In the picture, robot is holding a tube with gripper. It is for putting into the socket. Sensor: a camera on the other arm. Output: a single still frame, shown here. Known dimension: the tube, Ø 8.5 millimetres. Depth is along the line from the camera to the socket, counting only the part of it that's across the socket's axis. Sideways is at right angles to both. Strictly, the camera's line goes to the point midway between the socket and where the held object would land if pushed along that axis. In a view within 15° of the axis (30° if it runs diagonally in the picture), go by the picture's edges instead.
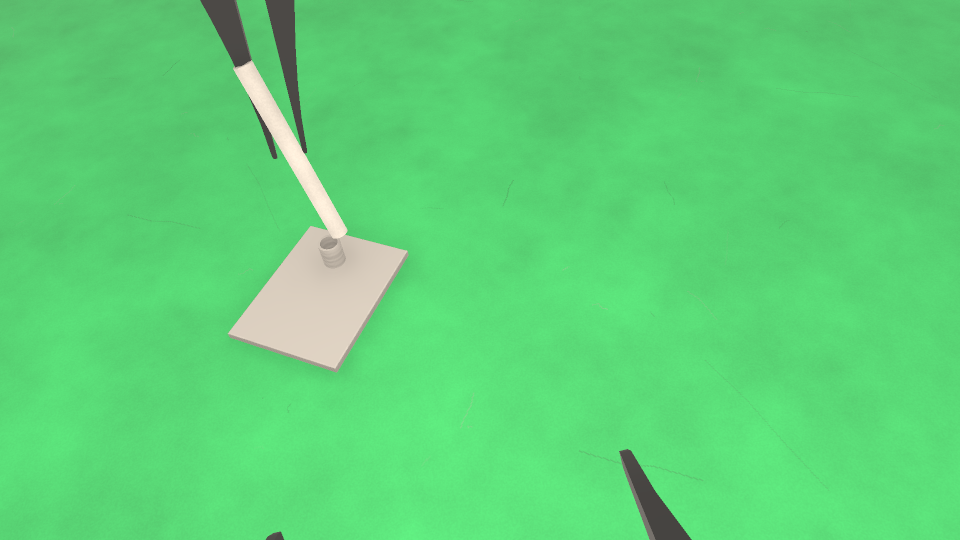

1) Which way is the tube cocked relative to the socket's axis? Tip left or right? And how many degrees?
Right, 10°
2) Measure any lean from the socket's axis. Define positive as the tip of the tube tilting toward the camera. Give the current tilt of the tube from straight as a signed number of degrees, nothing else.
14
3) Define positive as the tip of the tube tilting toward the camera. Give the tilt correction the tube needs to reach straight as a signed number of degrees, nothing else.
-14
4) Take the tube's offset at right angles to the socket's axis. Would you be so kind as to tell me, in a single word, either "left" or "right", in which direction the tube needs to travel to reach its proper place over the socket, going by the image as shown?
left
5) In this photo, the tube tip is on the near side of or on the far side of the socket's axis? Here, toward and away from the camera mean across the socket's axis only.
Far side
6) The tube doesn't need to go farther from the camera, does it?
No, it doesn't.
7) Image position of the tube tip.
[339, 233]
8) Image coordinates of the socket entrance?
[328, 242]
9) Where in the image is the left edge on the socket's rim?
[320, 245]
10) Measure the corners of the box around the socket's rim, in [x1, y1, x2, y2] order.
[319, 236, 337, 249]
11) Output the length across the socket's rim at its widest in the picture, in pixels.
18 px
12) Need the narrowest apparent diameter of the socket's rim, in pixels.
12 px
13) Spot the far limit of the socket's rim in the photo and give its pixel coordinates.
[326, 236]
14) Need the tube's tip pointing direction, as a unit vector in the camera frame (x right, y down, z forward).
[0.30, 0.74, 0.61]
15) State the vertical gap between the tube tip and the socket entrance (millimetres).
1.4 mm
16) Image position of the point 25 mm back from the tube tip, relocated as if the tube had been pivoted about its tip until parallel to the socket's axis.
[327, 196]
